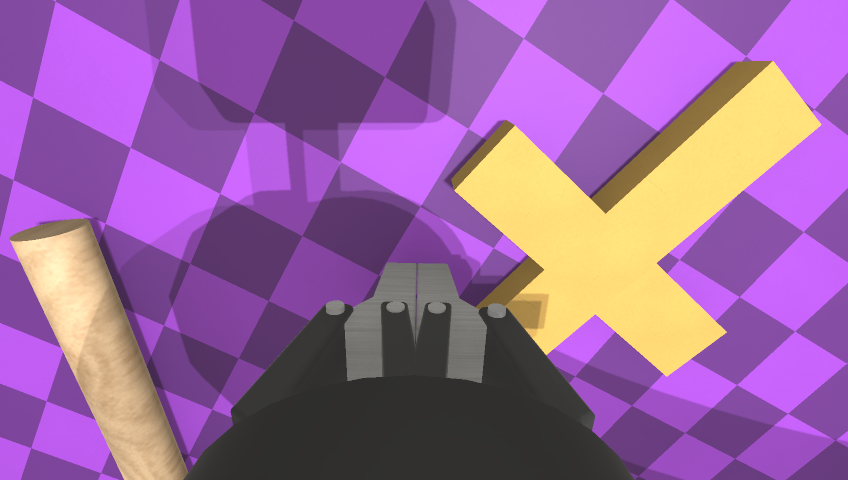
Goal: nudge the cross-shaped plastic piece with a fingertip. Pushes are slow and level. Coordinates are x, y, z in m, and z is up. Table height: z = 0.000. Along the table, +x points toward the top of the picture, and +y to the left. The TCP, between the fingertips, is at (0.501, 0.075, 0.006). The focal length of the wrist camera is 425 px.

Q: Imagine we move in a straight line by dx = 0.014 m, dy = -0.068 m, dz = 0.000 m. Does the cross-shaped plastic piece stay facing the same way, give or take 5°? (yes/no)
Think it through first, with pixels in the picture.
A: The push goes from (416, 287) to (631, 247).
In the picture, it goes mostly right.
The center of mass is at (592, 257).
The push's line passes through the center of mass.
Pushing right, through the center of mass, slides it with almost no turn.
Answer: yes
